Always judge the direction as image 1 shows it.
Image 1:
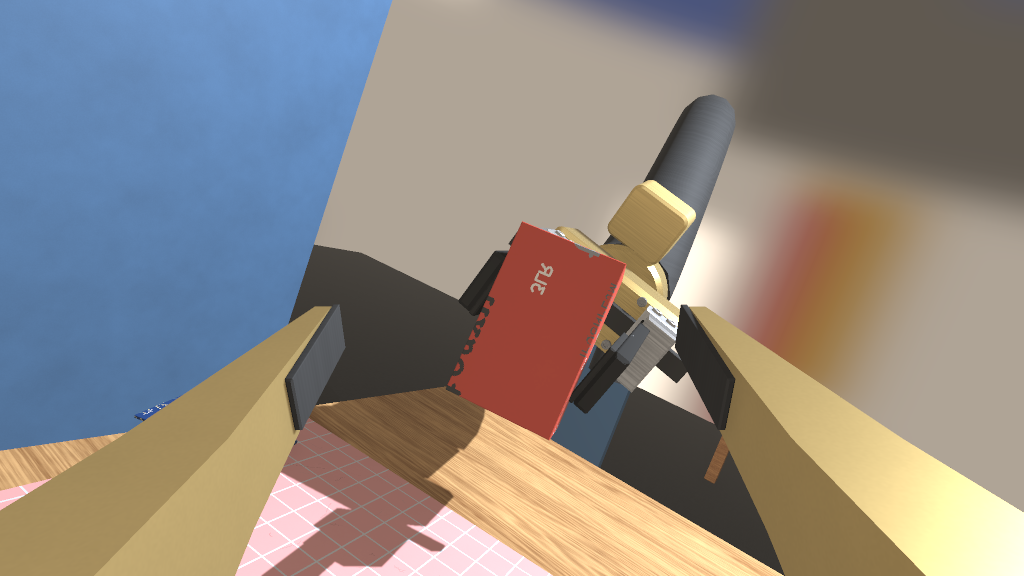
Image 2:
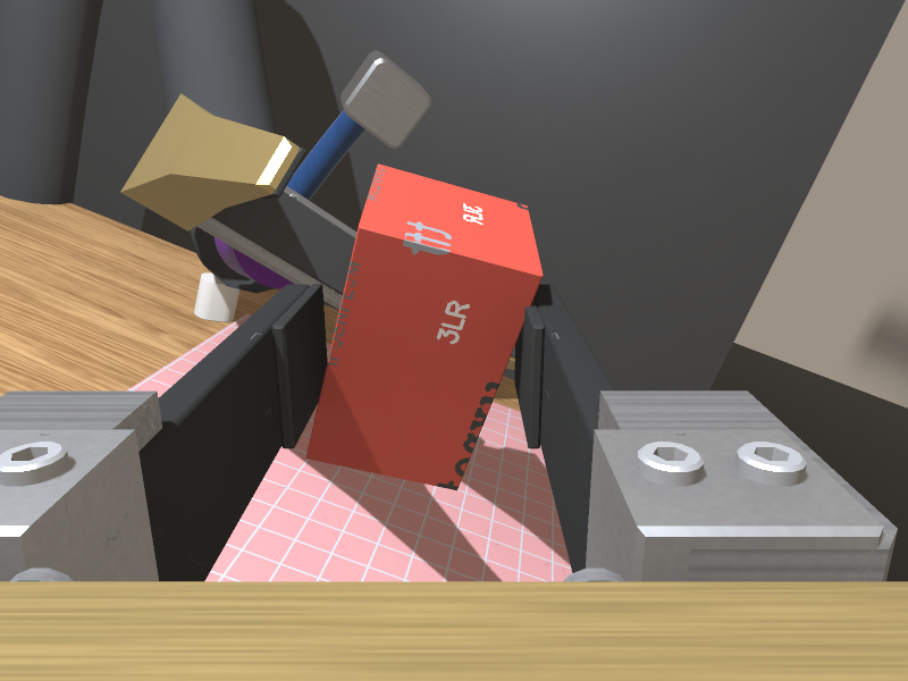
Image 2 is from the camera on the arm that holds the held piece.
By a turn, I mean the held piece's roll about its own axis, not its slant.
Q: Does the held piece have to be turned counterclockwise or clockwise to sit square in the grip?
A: clockwise
